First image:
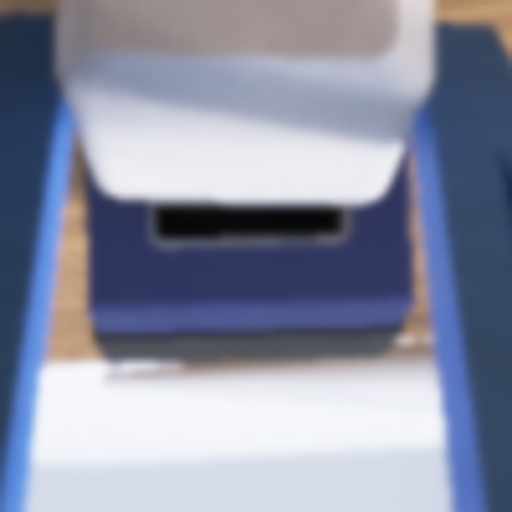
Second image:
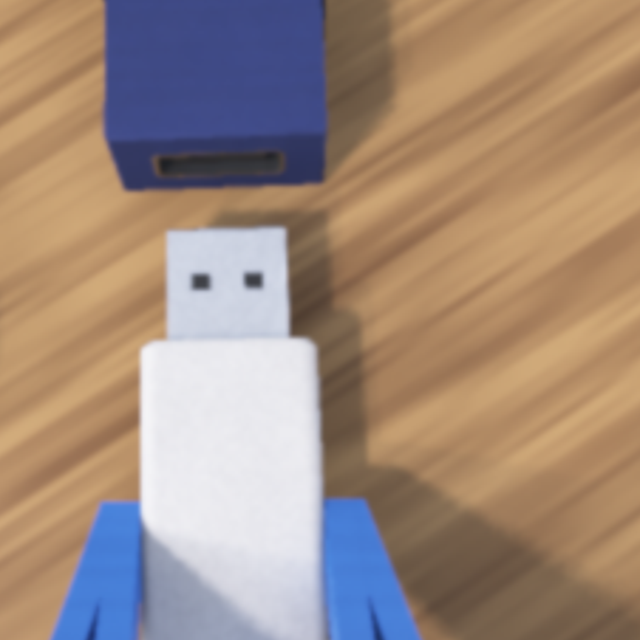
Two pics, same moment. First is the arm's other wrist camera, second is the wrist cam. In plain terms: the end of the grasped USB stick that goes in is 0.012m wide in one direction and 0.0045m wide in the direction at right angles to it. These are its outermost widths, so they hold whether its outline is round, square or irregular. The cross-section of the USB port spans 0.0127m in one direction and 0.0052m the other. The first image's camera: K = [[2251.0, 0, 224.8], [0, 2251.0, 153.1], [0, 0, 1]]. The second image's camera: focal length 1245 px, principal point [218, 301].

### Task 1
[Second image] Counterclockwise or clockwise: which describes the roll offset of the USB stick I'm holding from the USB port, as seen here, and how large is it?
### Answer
Clockwise, 3°.

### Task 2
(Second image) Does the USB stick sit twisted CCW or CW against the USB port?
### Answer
It sits twisted 3° CW.

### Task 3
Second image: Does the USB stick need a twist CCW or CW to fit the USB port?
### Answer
It needs a 3° twist CCW.

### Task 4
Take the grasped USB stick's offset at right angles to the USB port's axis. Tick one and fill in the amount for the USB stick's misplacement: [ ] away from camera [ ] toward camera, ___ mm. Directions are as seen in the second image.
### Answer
Away from camera, 0.9 mm

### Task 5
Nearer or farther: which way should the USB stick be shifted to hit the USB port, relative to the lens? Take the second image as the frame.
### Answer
Nearer
